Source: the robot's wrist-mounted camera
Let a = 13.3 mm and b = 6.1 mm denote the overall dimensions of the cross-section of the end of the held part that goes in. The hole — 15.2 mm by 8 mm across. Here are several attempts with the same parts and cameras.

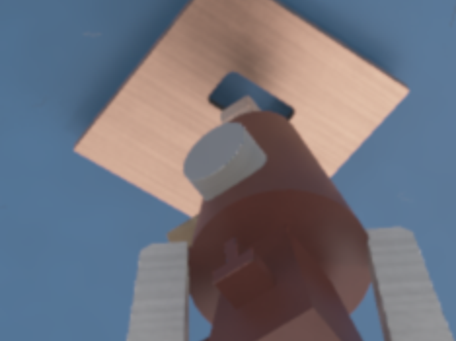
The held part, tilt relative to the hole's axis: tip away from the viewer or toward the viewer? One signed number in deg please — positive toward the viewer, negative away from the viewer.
-2

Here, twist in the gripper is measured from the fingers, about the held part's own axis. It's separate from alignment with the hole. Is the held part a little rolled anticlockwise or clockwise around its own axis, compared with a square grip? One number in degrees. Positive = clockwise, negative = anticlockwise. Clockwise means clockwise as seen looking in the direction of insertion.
-30

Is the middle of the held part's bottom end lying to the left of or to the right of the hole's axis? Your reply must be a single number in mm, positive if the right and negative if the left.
0

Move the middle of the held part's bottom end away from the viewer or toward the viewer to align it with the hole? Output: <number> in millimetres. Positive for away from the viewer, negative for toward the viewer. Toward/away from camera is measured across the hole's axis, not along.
0

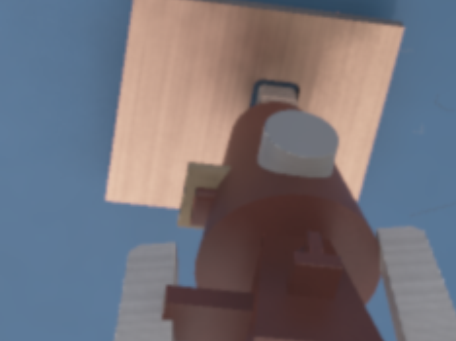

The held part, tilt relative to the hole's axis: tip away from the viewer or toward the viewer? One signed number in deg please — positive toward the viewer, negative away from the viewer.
0

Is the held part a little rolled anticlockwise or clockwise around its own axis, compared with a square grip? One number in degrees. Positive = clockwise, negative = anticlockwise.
+13

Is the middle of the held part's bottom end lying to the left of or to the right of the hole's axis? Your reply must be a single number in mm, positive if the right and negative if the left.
0

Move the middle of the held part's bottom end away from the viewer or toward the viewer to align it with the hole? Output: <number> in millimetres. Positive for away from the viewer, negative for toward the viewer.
0
